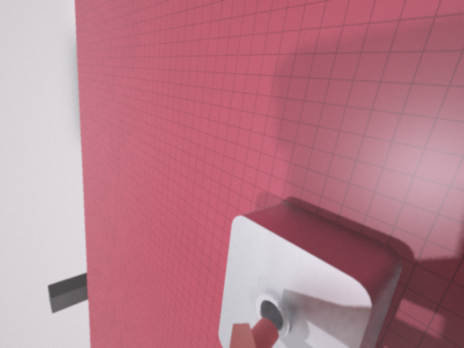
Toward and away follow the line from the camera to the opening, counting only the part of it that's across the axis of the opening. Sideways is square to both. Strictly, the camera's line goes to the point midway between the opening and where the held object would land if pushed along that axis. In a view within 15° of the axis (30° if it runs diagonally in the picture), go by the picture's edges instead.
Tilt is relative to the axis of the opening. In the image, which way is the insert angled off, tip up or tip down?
Tip up

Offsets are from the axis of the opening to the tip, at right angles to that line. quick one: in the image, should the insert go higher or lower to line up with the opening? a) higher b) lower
a

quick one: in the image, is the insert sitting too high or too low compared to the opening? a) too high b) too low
b

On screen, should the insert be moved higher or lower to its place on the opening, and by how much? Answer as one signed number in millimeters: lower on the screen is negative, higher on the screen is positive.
+2.9 mm

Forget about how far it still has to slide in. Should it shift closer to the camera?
No
